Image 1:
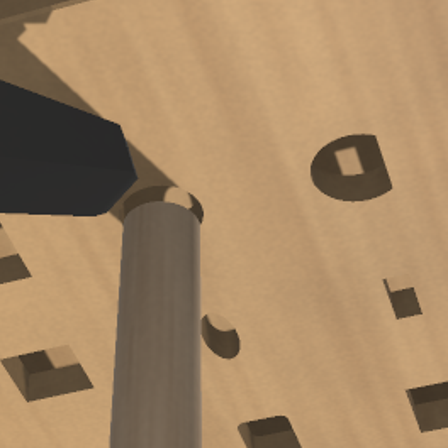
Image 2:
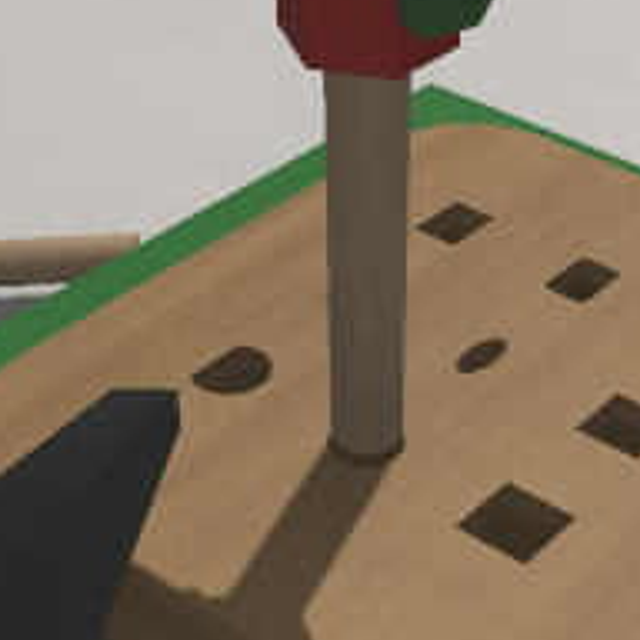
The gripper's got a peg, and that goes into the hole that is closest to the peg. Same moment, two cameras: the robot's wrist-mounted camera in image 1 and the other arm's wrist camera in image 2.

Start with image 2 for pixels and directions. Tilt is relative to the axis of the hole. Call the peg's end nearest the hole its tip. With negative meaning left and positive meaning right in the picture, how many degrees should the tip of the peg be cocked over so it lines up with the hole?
2°
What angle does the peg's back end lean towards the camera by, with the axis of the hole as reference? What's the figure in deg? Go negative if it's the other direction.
1
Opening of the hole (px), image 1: (161, 215)
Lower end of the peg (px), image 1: (161, 227)
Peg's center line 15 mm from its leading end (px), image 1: (158, 342)
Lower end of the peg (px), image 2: (366, 430)
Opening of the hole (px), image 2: (366, 441)
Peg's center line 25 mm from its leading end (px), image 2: (367, 262)
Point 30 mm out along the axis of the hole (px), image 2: (356, 235)
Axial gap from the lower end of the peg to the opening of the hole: 2 mm
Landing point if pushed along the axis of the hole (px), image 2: (367, 441)
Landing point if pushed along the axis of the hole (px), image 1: (161, 216)
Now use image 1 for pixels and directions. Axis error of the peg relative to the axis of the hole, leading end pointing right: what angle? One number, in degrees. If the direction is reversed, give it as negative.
2
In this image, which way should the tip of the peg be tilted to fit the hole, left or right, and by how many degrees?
Left, 2 degrees
